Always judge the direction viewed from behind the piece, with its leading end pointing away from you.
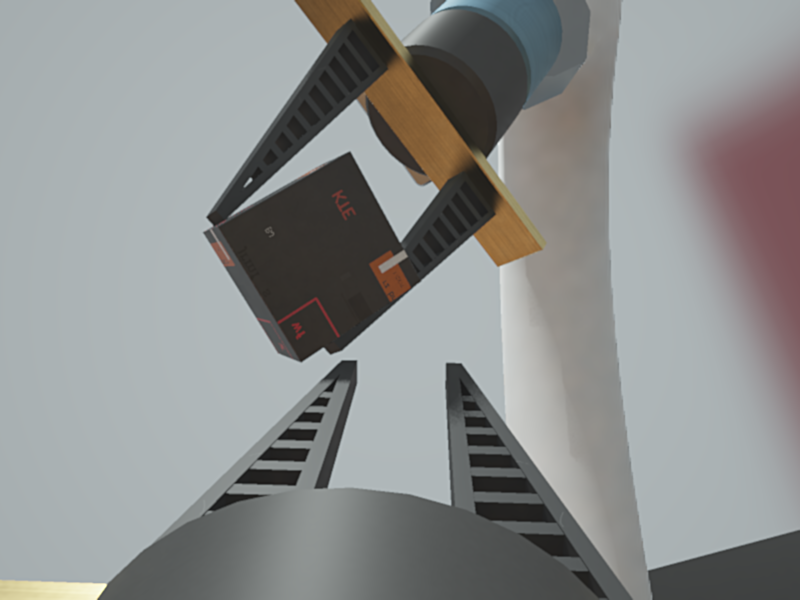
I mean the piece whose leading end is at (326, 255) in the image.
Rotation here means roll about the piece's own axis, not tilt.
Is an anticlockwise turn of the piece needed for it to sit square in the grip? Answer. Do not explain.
No

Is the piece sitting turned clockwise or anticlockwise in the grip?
Anticlockwise
